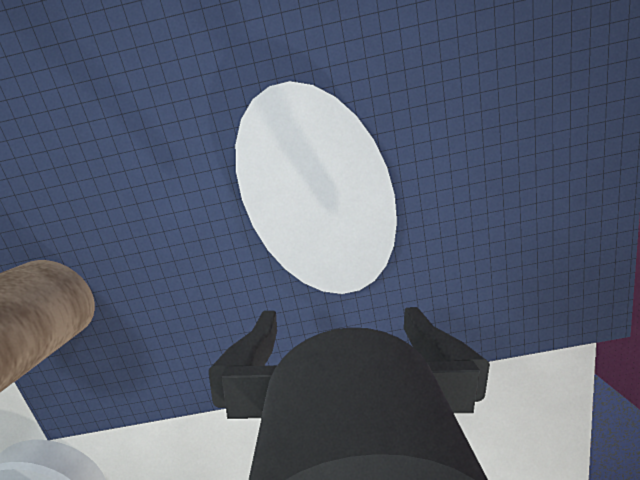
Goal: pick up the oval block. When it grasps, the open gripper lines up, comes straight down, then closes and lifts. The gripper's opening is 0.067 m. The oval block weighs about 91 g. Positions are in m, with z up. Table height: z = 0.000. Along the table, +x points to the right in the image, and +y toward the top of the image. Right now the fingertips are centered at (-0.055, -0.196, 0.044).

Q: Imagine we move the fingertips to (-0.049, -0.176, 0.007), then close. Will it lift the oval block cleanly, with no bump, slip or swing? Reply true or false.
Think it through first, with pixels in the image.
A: Open fingertips: (292, 262) and (399, 259)
Their height above the table: 0.007 m
Way in: a finger hits the oval block at (292, 273).
Answer: false
